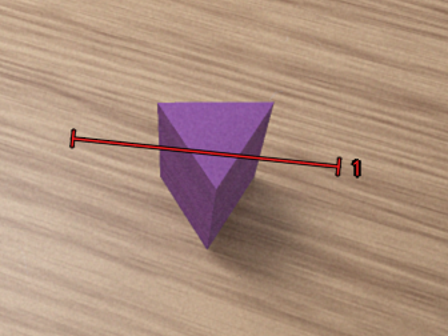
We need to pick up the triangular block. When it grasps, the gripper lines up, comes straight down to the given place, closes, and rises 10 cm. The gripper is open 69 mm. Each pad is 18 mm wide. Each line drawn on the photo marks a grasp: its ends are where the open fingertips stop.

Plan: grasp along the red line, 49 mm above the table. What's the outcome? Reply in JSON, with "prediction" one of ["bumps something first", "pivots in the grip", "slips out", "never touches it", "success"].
{"prediction": "never touches it"}
